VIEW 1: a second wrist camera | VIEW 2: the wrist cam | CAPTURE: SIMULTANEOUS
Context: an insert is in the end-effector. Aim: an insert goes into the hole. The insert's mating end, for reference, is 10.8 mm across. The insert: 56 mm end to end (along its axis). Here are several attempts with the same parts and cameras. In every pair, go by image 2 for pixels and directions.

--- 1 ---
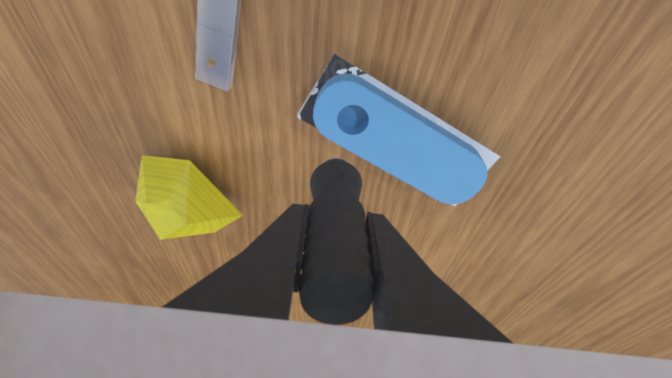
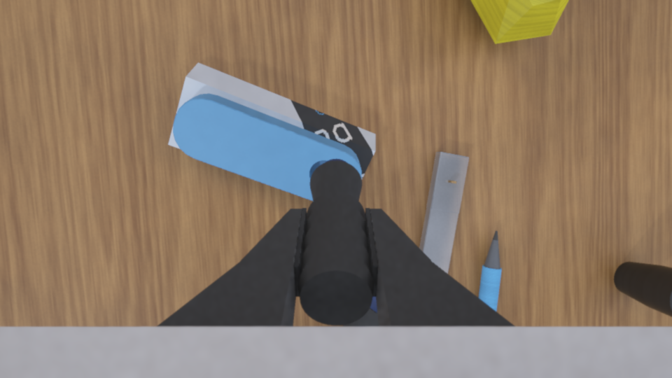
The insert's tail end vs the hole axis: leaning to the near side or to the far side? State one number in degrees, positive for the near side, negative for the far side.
-3.7
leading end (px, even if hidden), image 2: (335,173)
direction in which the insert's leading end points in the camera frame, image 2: [0.00, -0.46, 0.89]
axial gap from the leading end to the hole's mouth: 23.4 mm

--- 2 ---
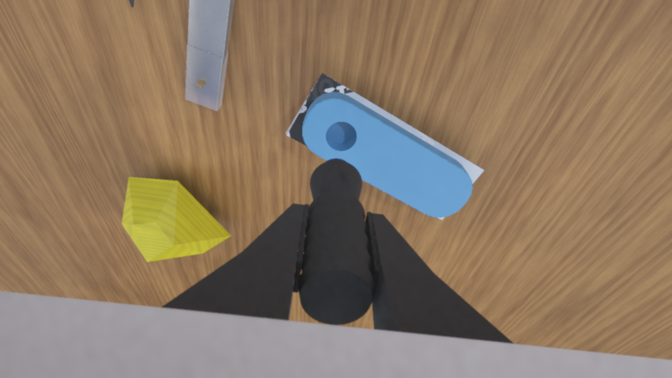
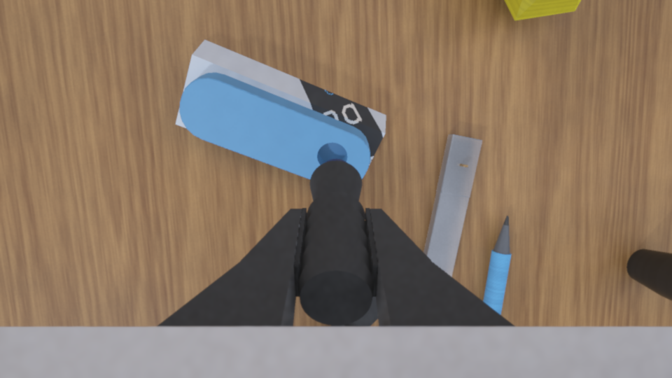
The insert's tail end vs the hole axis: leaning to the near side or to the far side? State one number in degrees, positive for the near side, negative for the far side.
0.0
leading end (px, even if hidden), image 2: (335,173)
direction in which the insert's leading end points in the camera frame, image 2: [0.00, -0.46, 0.89]
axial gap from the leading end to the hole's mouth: 23.2 mm
